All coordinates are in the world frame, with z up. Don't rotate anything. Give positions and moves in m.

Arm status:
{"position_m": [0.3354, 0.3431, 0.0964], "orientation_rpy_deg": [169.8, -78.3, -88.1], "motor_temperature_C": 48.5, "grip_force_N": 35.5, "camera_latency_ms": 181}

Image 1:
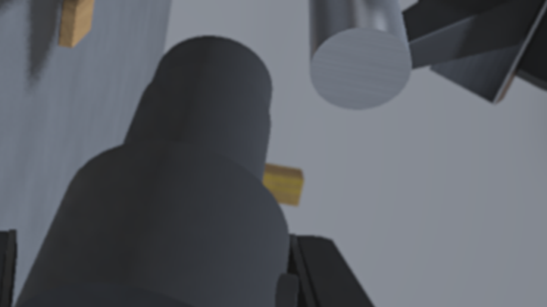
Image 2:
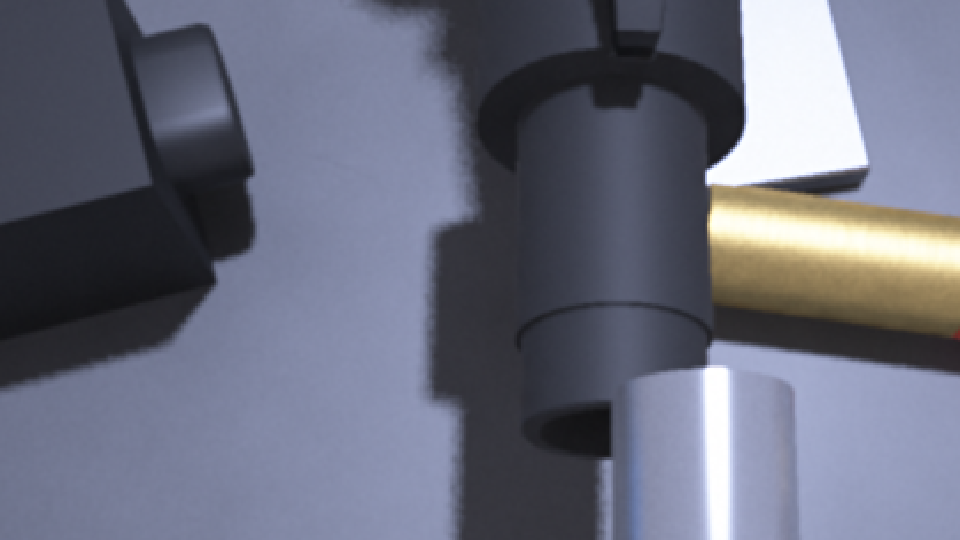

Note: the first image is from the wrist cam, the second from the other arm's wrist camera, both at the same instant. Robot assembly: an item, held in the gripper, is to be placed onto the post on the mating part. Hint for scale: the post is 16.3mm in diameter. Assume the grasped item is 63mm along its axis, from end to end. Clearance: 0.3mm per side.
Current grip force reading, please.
35.5 N
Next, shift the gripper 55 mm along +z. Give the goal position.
[0.3354, 0.3431, 0.1514]
